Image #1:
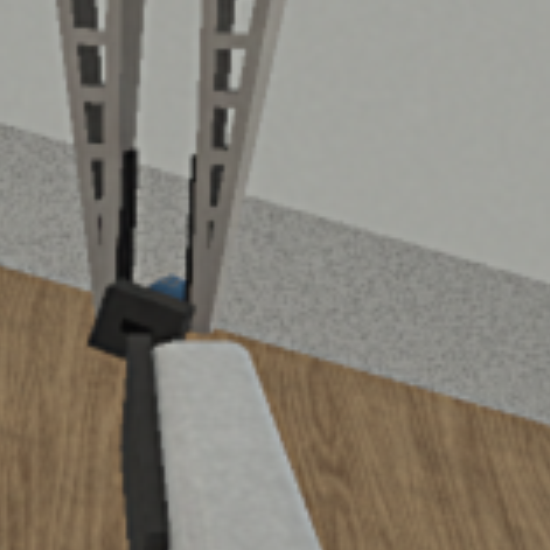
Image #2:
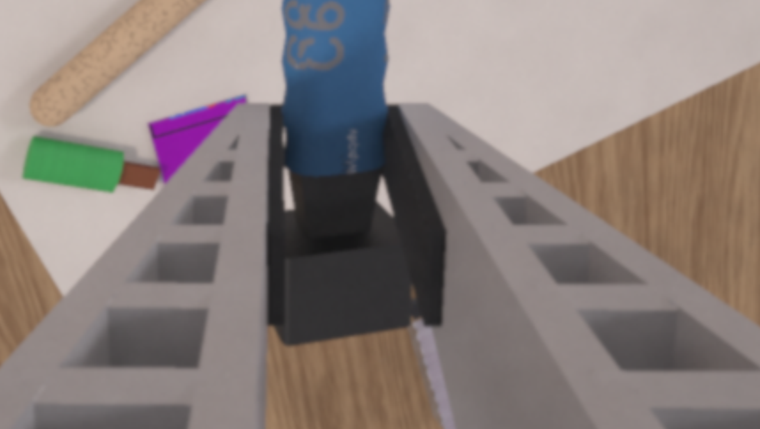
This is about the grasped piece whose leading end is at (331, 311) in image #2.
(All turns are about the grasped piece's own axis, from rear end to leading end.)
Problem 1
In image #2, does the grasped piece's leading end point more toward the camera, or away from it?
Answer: away
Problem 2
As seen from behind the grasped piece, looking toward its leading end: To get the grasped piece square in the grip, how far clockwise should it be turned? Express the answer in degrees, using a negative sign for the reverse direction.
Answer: 16
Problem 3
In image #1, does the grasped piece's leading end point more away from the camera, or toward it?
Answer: toward
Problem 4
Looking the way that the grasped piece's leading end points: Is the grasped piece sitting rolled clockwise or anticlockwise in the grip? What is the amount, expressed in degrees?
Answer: anticlockwise, 16°
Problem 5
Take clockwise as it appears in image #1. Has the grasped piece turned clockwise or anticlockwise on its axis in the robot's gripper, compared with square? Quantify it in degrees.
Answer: clockwise, 16°
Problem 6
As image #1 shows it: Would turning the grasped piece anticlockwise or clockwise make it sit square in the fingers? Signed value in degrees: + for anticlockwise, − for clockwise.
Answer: 16
